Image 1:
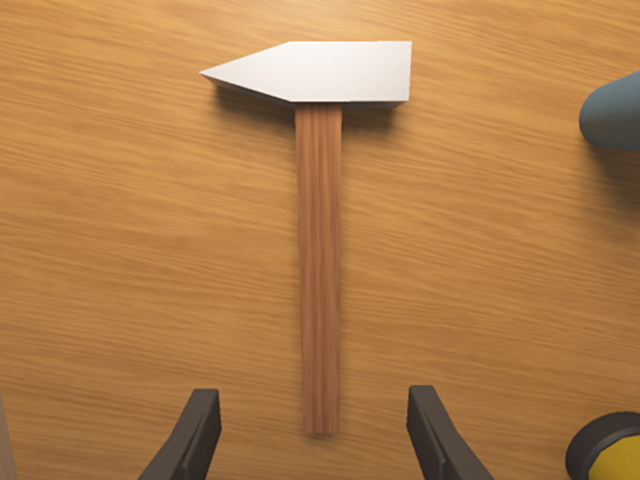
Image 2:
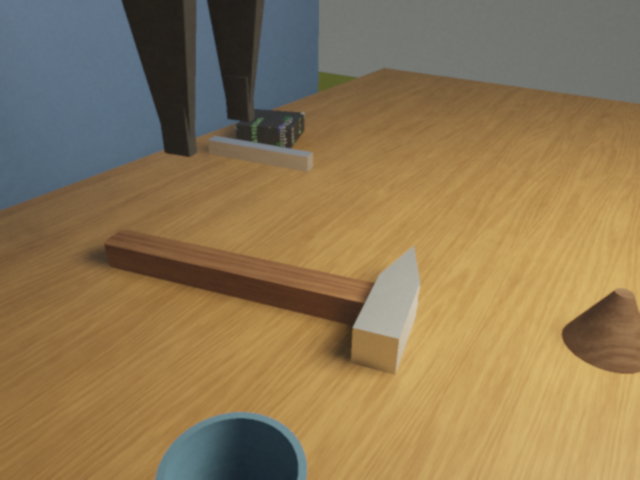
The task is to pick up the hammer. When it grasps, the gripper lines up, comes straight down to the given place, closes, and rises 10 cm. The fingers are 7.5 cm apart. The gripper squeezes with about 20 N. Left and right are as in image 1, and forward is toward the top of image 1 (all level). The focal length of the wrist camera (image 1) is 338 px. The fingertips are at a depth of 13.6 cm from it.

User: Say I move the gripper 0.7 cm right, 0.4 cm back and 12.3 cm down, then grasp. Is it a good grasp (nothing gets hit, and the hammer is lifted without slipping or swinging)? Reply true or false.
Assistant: false
